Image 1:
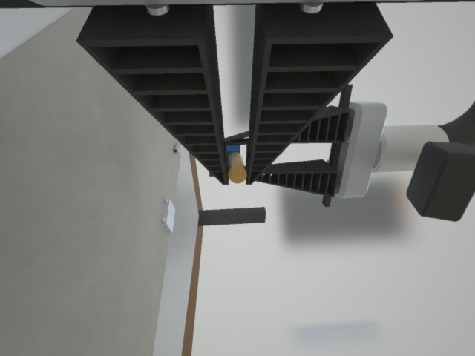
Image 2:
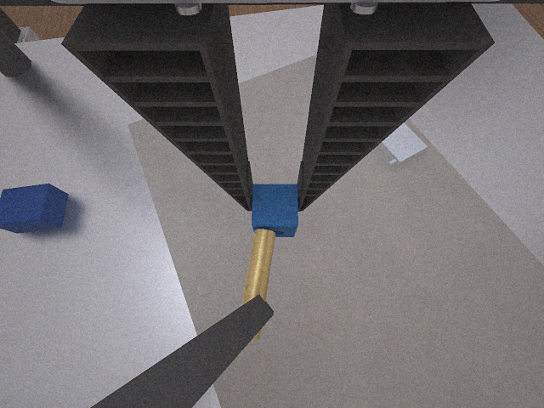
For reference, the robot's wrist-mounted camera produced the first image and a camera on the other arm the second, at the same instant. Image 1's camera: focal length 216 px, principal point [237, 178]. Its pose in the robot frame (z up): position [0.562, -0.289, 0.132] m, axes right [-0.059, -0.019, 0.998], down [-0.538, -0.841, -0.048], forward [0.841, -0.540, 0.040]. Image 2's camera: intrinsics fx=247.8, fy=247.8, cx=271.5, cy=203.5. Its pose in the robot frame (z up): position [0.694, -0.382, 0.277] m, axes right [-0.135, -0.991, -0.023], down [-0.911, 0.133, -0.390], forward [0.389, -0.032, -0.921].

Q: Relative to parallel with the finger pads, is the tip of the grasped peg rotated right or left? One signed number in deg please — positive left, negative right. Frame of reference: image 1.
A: 2
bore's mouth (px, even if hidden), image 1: [220, 163]
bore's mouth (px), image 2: [274, 233]
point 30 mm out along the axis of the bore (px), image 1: [217, 176]
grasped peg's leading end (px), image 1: [235, 158]
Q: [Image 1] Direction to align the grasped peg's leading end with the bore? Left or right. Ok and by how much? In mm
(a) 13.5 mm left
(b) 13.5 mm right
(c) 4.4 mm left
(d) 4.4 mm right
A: a
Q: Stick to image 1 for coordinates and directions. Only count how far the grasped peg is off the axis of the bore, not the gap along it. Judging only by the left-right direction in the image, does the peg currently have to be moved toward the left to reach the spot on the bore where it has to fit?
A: Yes
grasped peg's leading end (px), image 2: [265, 232]
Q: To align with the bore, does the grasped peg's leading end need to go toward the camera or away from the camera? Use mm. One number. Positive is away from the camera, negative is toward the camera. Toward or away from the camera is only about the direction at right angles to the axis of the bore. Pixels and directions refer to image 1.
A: 6.9
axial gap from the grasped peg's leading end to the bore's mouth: 2.5 mm
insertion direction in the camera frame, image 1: [-0.01, -0.41, 0.91]
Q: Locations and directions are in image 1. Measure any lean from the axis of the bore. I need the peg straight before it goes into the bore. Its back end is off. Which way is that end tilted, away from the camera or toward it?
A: Toward the camera.
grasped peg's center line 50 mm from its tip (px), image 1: [237, 173]
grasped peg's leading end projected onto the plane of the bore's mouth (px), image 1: [235, 157]
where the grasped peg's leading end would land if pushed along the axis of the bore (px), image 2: [265, 228]
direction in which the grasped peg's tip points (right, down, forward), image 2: [0.15, -0.92, 0.37]
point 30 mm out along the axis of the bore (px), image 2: [273, 283]
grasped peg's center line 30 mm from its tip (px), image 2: [256, 286]
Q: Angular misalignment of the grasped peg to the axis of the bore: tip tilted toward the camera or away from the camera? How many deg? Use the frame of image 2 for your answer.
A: away, 1°
